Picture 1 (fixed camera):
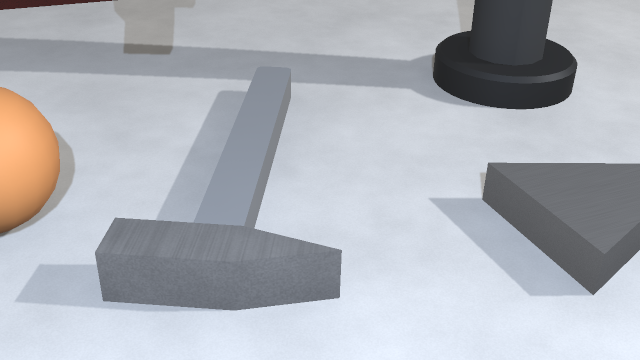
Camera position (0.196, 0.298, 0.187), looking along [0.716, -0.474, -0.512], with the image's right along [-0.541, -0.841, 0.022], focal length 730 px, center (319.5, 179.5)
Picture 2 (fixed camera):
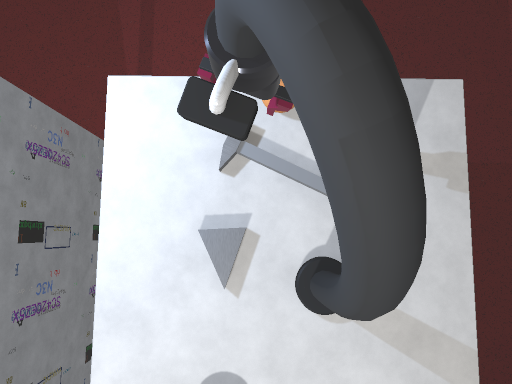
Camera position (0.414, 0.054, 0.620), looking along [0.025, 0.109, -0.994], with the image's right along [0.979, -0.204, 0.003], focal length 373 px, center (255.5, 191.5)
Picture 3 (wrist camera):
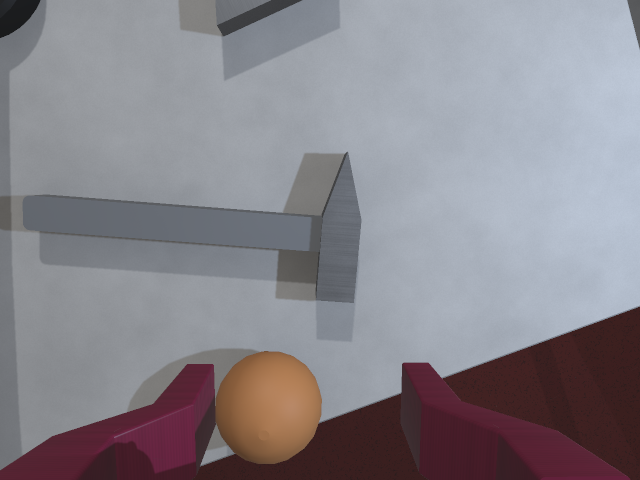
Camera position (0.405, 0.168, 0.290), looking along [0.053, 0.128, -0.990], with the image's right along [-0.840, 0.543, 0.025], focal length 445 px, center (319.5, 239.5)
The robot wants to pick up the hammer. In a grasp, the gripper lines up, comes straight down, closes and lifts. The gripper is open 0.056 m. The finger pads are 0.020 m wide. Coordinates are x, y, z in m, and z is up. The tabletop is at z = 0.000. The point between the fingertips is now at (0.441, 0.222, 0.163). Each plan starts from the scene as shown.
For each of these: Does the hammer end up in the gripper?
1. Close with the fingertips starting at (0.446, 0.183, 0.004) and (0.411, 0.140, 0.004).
No.
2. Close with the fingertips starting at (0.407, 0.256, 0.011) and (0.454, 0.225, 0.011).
Yes.
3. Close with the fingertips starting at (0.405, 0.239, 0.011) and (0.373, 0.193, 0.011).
No.
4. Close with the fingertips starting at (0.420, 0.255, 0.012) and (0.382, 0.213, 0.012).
No.
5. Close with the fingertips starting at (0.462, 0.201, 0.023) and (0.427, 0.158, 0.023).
No.
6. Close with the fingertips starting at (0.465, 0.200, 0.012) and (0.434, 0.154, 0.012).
Yes.
